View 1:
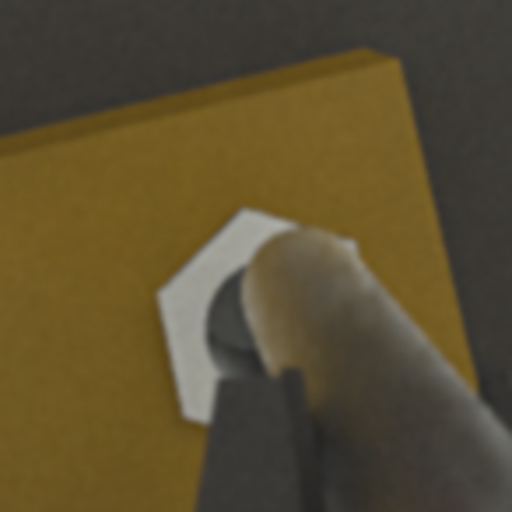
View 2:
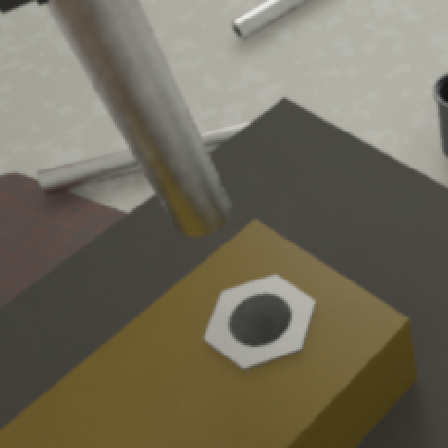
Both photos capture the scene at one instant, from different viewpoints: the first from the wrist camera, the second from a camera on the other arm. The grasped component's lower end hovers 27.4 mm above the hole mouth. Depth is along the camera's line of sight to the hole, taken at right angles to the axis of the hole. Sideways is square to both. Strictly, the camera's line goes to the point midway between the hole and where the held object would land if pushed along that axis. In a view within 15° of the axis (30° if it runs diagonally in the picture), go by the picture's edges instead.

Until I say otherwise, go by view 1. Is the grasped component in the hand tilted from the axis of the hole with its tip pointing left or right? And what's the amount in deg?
0°
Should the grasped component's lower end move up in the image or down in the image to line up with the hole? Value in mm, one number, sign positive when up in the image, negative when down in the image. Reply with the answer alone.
-8
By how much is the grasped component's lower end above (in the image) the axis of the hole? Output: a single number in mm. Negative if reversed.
8
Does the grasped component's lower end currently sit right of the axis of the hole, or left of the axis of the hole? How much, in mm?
1 mm right
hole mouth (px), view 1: [270, 328]
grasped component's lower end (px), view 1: [303, 291]
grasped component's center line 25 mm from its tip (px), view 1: [337, 348]
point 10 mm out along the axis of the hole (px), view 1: [279, 348]
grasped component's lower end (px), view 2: [202, 213]
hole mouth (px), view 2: [260, 319]
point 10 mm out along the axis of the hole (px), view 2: [247, 293]
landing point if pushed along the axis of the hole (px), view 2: [243, 294]
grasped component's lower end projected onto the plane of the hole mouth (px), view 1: [275, 246]
